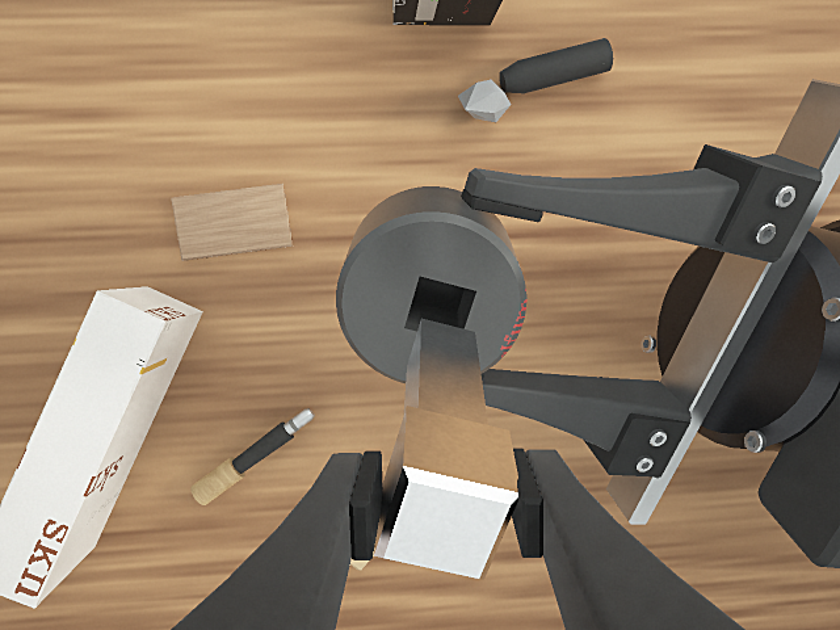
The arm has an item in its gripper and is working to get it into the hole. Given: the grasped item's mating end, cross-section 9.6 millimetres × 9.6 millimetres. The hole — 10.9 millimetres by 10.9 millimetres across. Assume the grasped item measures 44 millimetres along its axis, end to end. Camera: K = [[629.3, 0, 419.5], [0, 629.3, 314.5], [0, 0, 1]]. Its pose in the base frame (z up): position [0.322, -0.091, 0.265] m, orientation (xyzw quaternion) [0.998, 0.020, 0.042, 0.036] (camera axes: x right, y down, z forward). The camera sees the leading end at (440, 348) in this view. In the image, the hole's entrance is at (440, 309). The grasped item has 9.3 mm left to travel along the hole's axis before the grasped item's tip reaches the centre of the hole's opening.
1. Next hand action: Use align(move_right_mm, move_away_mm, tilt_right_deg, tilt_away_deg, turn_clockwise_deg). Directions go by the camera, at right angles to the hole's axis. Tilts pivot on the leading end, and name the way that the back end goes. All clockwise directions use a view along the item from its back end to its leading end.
align(0.1, -3.3, 0, 0, 0)
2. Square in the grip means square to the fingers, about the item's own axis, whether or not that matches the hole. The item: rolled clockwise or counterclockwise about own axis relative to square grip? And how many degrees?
clockwise, 17°
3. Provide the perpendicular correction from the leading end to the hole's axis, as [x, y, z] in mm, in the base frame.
[-0.2, 3.1, 1.1]
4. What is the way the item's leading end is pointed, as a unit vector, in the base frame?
[0.08, 0.35, -0.93]
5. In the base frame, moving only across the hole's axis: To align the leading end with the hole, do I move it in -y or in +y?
+y
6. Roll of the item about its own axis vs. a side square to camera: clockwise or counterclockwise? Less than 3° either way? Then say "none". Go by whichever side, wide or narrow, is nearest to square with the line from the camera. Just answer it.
clockwise
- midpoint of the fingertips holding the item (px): (444, 473)
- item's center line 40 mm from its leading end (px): (445, 508)
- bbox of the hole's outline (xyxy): [404, 276, 476, 342]
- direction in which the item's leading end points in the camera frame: [0.02, -0.42, 0.91]
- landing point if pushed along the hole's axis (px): (439, 325)
